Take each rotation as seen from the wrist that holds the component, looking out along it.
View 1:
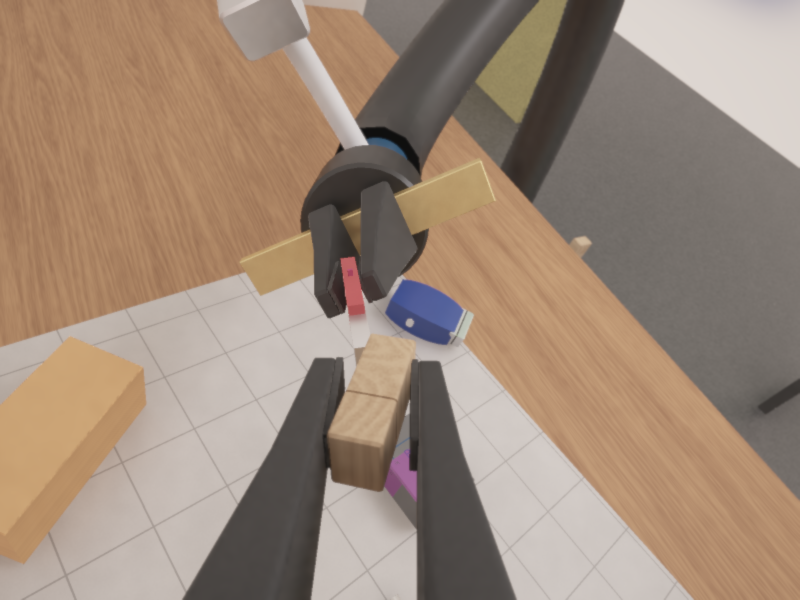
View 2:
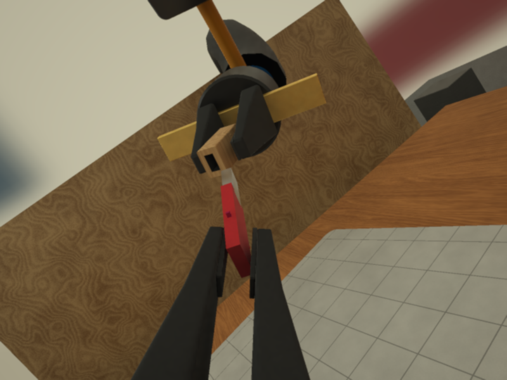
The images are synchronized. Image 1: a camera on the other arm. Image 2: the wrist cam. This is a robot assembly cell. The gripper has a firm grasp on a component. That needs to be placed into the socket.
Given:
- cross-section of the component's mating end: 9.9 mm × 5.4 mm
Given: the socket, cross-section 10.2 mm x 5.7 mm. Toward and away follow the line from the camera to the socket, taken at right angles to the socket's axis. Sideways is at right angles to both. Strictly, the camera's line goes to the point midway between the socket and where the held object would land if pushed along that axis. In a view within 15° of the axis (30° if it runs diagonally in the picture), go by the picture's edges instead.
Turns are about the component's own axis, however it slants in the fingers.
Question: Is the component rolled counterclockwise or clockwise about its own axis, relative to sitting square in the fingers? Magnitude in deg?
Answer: counterclockwise, 19.4°

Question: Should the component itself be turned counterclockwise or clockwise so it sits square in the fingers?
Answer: clockwise

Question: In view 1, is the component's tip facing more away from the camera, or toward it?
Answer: toward
